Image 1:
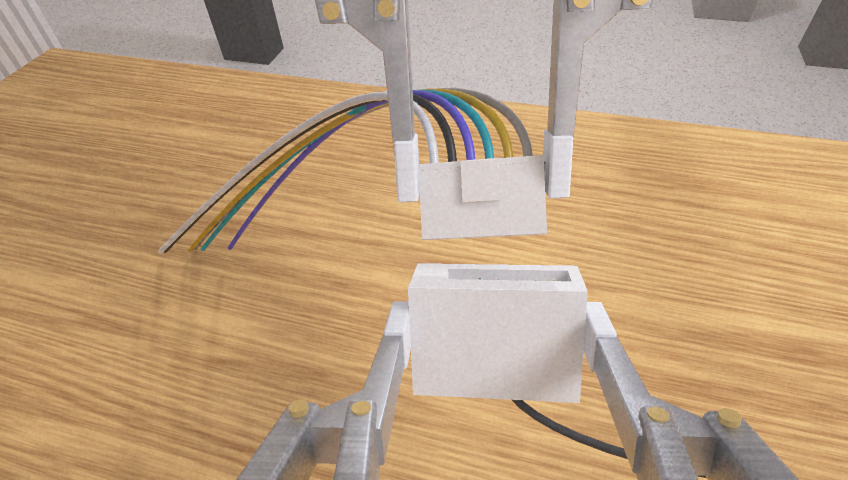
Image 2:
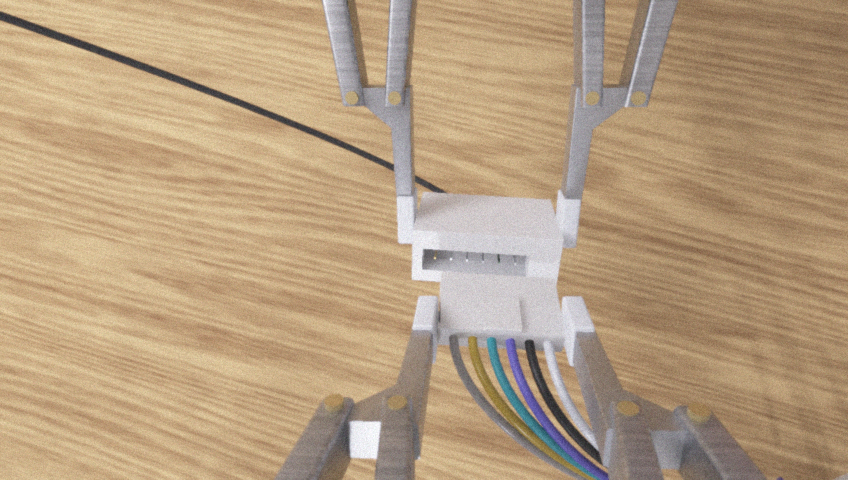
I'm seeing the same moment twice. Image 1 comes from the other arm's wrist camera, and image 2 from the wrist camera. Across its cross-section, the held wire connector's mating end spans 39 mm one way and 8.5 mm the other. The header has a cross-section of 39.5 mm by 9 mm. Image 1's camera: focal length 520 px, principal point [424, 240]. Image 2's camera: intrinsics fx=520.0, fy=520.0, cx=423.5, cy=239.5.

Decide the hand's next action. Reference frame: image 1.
Swing the held wire connector's tail end 3° right and 18° towards the camera, pivoting on its leading end. Turn it 2° counterclockwise, as seen from its tail end. Shift the held wire connector 7.6 mm right. Then push it straight in.

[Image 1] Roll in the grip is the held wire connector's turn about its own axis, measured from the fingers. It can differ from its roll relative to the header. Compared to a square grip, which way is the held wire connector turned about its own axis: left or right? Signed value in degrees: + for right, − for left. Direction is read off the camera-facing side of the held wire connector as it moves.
-7
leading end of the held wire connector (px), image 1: [484, 237]
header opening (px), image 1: [507, 274]
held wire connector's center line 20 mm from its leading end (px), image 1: [481, 174]
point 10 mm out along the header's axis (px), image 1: [507, 245]
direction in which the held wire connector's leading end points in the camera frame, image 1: [0.05, 1.00, 0.01]
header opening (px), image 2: [474, 262]
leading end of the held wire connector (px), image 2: [496, 282]
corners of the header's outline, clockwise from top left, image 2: [422, 248], [529, 255], [526, 277], [421, 269]
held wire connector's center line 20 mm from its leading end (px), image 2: [499, 329]
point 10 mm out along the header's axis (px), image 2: [474, 276]
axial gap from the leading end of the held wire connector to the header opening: 12.8 mm
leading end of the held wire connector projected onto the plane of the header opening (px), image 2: [495, 264]
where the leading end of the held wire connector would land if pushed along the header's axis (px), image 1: [484, 274]

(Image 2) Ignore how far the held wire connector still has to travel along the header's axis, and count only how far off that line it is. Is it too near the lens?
No

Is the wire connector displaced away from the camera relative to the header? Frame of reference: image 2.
Yes
